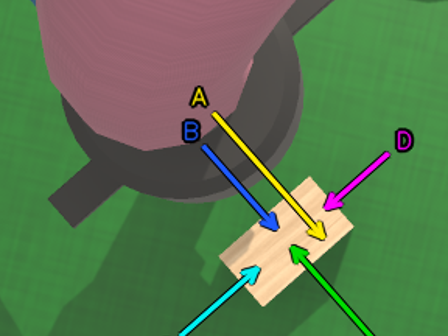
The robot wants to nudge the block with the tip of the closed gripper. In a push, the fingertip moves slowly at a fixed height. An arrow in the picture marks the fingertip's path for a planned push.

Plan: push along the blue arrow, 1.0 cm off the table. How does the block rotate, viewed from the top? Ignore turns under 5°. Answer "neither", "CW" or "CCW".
neither
